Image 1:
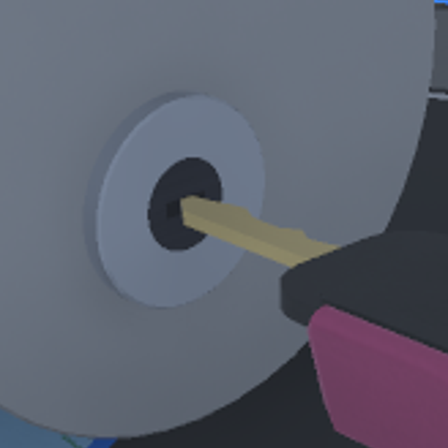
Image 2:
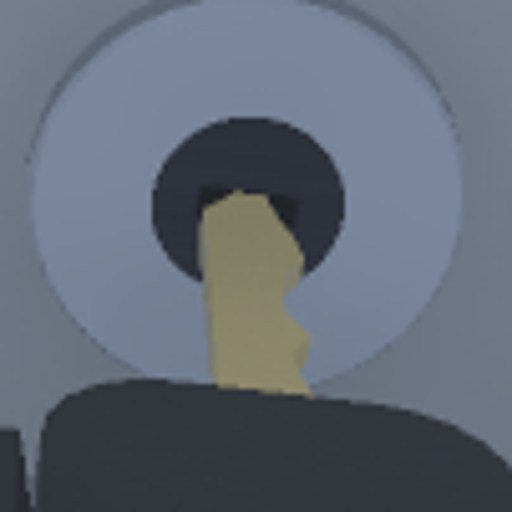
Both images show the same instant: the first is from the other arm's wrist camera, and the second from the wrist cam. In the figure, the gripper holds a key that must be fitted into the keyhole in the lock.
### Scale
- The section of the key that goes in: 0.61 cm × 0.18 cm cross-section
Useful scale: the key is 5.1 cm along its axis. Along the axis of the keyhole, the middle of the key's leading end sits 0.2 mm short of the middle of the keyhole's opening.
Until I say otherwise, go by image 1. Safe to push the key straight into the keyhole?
Yes. It's lined up and straight, so push it straight in.
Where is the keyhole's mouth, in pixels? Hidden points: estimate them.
[185, 204]
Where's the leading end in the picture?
[186, 204]
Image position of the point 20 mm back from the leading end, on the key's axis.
[299, 248]
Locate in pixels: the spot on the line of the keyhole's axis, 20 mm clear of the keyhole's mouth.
[297, 248]
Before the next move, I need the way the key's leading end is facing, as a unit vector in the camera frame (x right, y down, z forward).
[-0.67, -0.31, 0.67]
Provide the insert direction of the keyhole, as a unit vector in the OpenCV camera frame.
[-0.67, -0.31, 0.67]
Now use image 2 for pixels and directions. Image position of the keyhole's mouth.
[248, 206]
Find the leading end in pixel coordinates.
[248, 207]
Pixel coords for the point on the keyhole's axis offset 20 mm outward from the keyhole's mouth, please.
[263, 362]
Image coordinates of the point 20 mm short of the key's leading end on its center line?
[265, 363]
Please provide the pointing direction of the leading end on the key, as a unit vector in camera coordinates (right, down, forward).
[-0.07, -0.42, 0.91]
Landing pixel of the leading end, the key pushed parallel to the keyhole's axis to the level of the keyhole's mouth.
[248, 206]
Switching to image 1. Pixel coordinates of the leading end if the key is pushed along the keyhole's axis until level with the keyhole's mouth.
[185, 204]
